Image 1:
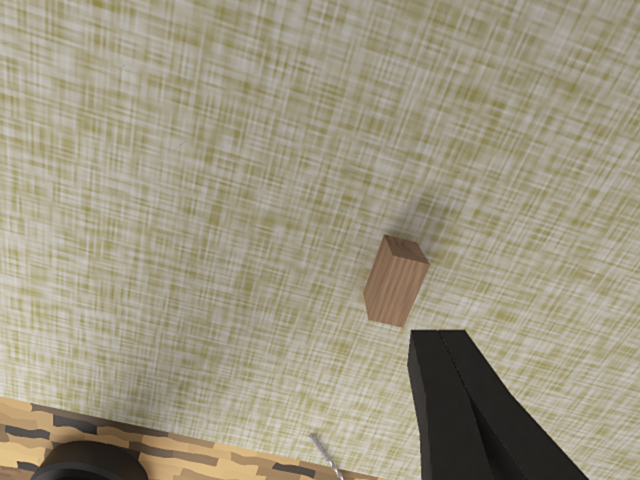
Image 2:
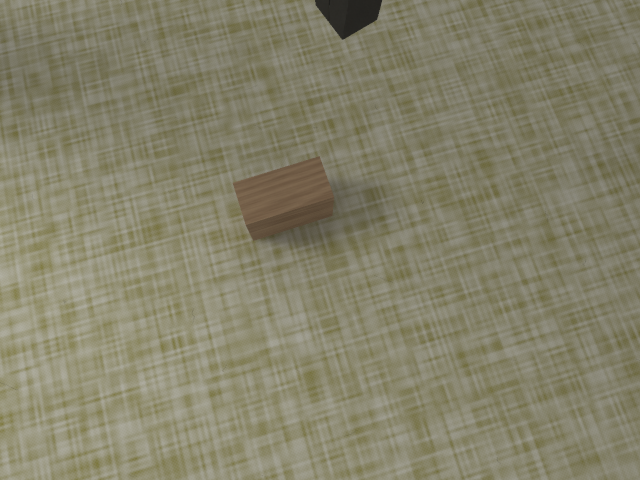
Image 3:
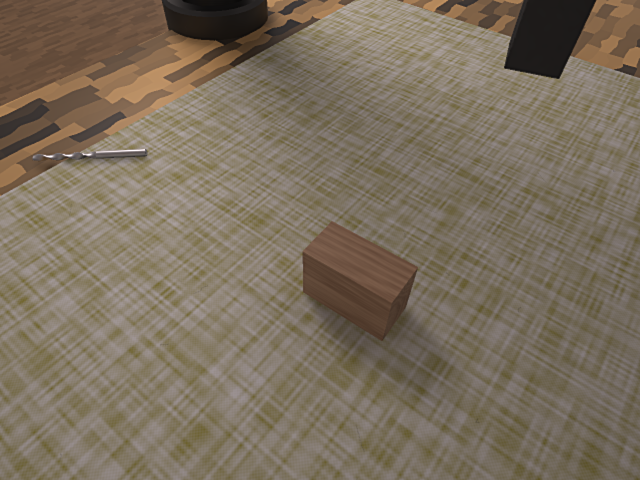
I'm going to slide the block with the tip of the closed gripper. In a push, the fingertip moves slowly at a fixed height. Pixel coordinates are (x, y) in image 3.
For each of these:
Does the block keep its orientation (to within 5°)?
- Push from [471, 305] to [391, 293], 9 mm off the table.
Yes.
